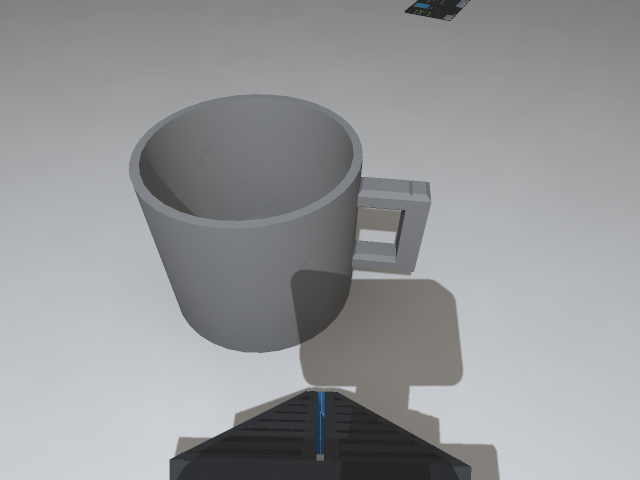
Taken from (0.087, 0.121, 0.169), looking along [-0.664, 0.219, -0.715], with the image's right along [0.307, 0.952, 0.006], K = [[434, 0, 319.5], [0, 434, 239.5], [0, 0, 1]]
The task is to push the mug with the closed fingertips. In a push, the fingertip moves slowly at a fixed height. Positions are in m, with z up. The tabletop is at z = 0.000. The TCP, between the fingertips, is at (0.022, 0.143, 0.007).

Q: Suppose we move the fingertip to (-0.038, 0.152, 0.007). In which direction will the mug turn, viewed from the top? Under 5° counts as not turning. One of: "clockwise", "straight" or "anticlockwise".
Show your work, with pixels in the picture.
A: The push goes from (321, 410) to (300, 285).
In the picture, it goes mostly up.
The center of mass is at (271, 233). Projected to the push's height, it's at (275, 267).
The push's line passes right of the center of mass.
Pushing up, right of the center of mass, turns it counterclockwise.
Answer: anticlockwise

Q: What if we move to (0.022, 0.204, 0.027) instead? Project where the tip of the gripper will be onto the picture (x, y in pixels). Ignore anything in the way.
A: (477, 340)

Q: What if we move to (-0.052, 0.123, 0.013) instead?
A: (232, 270)

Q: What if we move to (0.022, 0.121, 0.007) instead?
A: (263, 428)
